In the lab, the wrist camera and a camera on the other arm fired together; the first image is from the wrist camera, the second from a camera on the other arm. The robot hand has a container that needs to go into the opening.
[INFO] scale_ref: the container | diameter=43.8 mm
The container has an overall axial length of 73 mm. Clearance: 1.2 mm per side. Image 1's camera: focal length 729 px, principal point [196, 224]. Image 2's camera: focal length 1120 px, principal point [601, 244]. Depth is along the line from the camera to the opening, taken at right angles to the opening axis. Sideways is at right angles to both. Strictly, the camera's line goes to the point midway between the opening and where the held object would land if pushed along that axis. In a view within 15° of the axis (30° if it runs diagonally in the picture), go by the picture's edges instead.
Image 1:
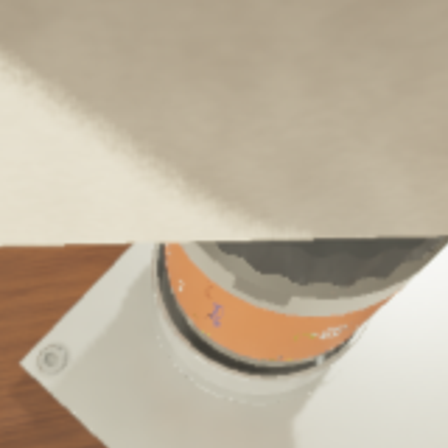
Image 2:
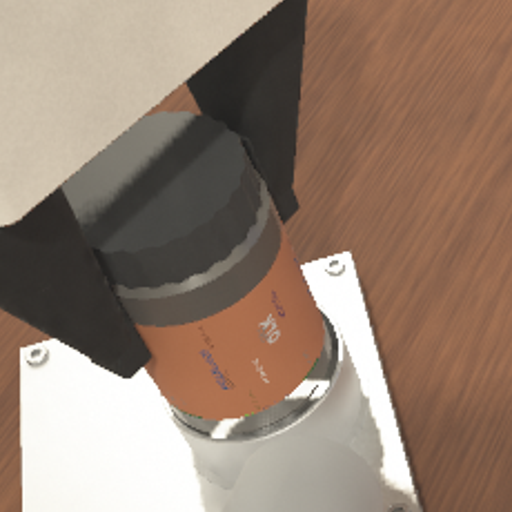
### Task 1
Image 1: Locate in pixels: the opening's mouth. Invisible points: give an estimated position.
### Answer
[265, 266]
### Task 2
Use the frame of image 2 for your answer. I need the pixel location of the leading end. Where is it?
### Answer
[250, 365]
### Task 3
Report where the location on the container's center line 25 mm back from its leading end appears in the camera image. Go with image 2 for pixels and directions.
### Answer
[219, 309]
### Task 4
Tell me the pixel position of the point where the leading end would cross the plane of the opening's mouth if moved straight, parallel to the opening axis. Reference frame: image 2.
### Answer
[250, 366]
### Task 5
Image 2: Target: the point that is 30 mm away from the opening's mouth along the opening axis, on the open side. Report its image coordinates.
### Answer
[215, 294]
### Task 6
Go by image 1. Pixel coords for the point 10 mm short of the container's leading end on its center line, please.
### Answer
[276, 249]
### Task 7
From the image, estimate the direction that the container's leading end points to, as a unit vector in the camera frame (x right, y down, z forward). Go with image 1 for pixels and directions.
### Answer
[-0.01, 0.33, 0.94]
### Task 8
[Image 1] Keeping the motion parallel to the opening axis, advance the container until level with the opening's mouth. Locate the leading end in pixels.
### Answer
[270, 264]
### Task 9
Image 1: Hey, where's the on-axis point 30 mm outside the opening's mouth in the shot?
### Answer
[282, 217]
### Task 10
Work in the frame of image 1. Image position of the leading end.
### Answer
[270, 263]
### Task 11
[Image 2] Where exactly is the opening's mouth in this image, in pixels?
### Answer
[252, 362]
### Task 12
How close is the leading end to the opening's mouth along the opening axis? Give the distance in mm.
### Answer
0.2 mm
